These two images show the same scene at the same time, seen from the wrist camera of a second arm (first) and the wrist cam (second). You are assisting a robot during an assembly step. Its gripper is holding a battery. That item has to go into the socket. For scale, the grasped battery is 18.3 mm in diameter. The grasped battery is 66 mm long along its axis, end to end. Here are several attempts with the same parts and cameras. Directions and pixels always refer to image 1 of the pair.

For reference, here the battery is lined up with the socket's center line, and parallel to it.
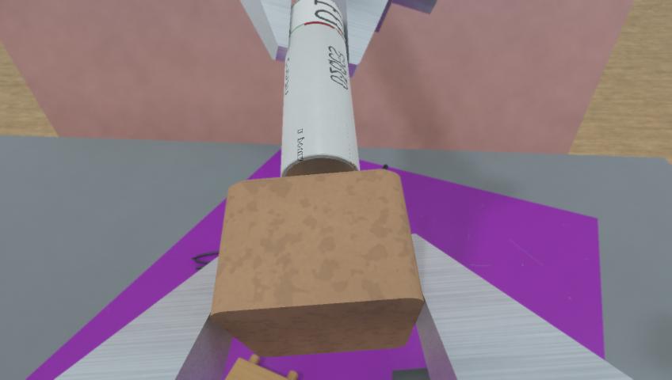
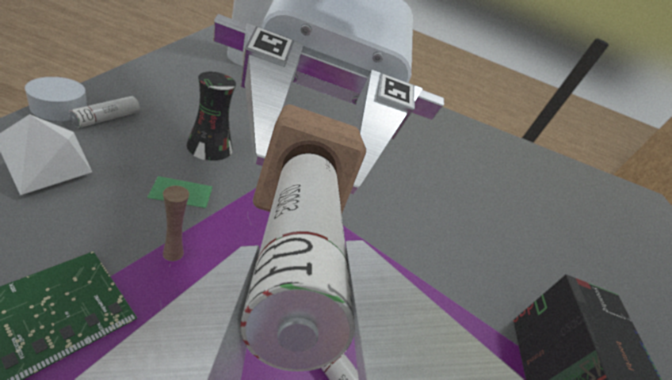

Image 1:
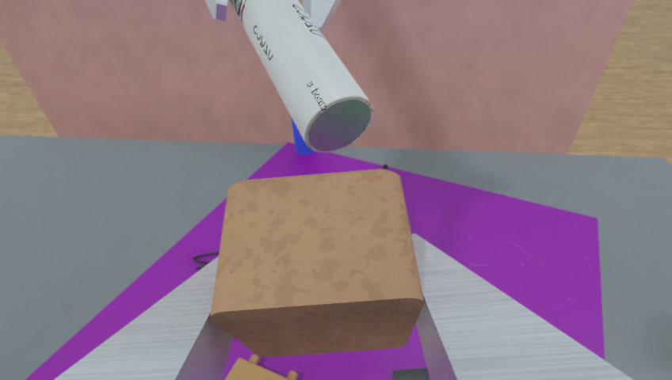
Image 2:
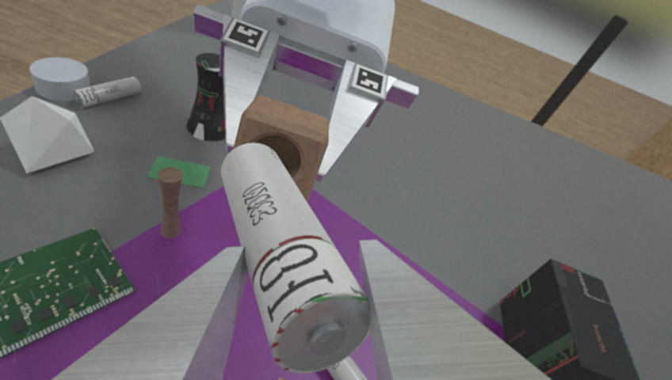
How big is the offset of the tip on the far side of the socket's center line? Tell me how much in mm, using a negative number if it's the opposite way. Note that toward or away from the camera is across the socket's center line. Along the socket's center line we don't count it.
-4.0

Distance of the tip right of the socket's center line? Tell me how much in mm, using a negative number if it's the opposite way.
+5.3
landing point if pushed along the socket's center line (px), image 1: (346, 198)

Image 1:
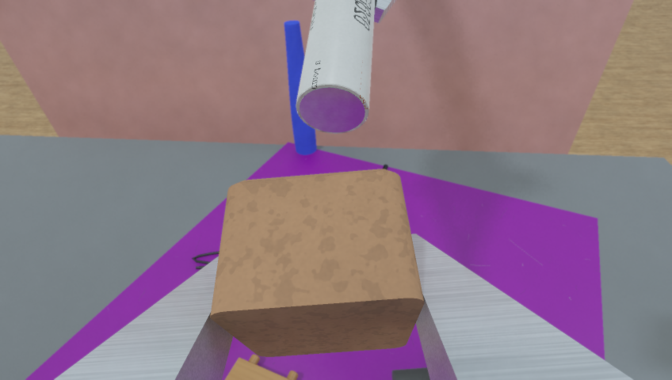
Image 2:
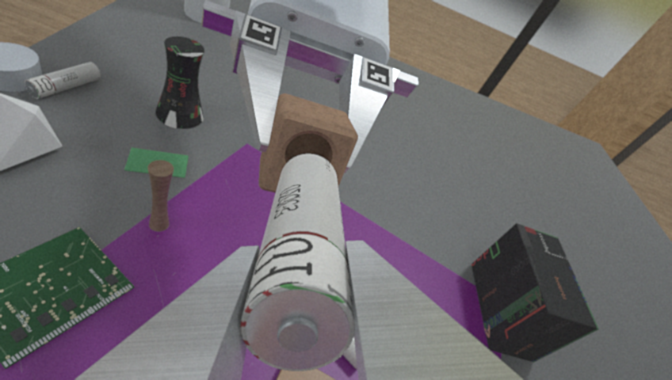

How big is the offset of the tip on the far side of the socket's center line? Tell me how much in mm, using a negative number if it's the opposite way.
-3.6

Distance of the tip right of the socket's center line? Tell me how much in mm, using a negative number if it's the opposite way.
+3.6
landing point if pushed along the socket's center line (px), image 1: (338, 199)

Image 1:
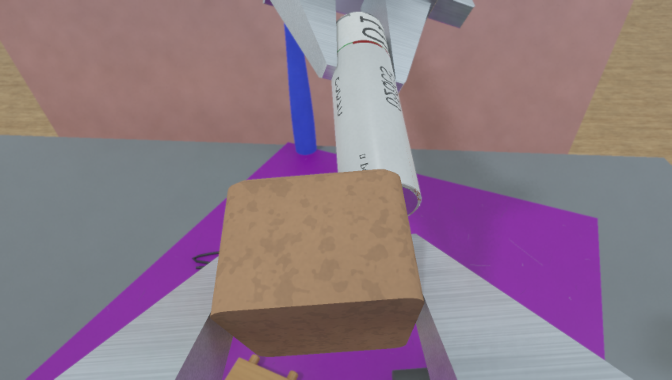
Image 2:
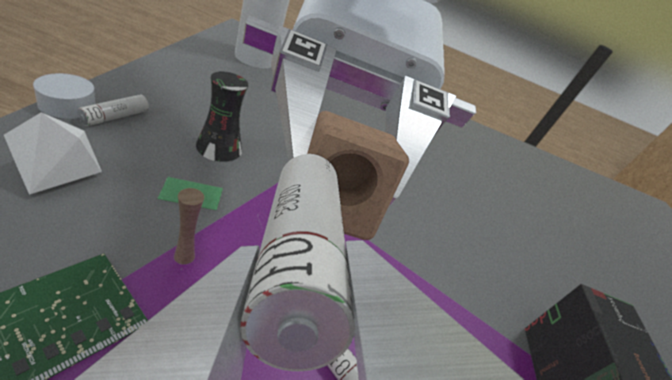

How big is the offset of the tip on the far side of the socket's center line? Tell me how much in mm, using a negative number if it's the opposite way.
+3.6

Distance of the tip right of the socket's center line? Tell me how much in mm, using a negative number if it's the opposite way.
+13.1
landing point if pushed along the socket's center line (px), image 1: (381, 212)

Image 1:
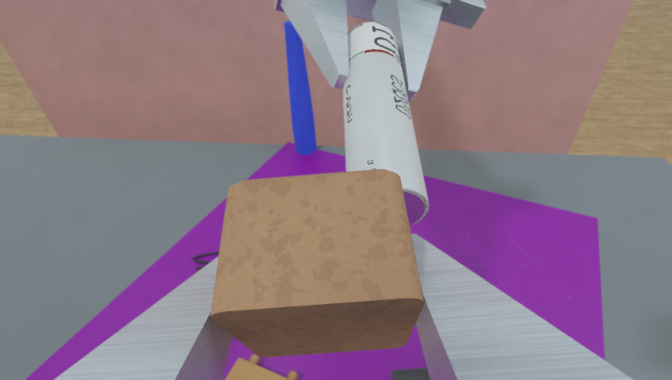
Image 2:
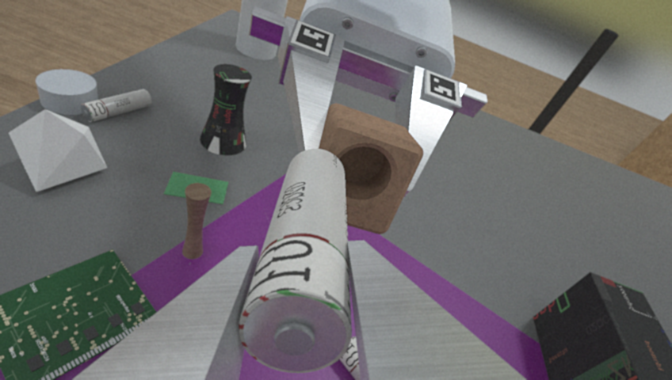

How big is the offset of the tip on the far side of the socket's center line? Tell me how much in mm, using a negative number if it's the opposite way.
+4.8

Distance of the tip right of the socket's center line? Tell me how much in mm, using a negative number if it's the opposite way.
+14.5
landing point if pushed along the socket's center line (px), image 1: (388, 214)
